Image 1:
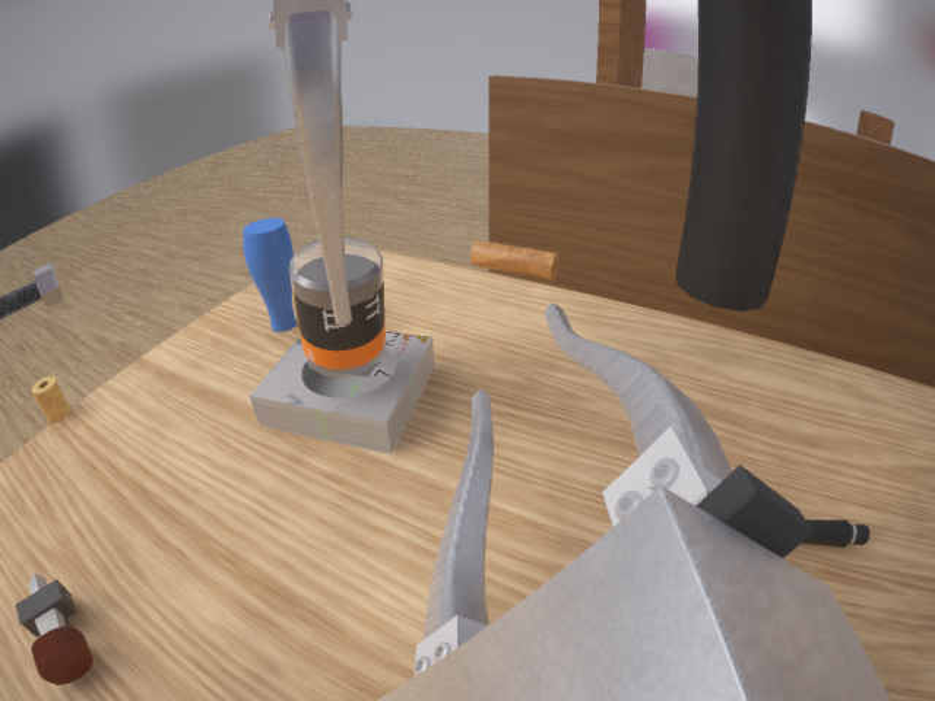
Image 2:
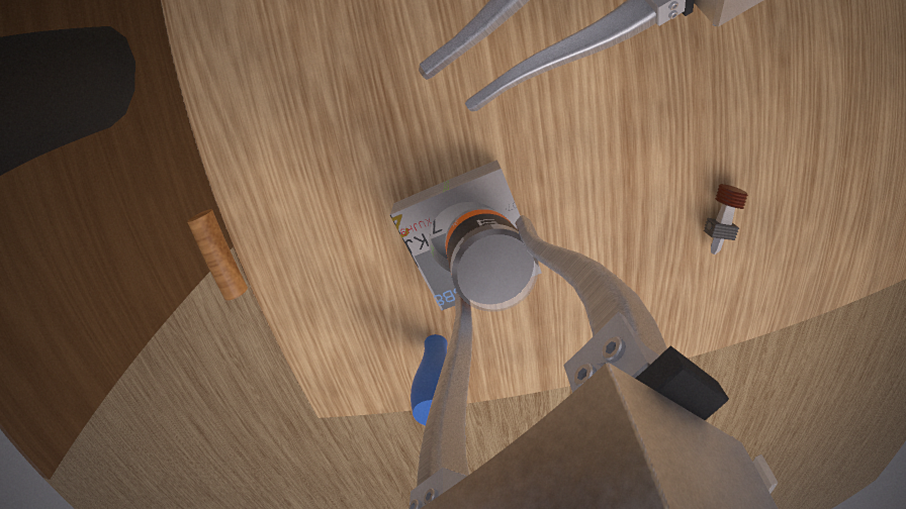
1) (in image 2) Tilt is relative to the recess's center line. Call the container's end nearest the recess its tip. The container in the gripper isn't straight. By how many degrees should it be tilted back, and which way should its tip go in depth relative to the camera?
8.9°, tip toward the camera

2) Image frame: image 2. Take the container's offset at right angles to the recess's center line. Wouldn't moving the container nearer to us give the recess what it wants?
No

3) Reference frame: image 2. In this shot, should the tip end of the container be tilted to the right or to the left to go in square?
It should be tilted to the right.

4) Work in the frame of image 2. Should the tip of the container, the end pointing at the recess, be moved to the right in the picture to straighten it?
Yes

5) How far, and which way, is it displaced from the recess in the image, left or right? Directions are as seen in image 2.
5.7 mm right

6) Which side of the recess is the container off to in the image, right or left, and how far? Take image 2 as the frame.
Right, 5.7 mm

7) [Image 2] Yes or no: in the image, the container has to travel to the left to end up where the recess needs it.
Yes
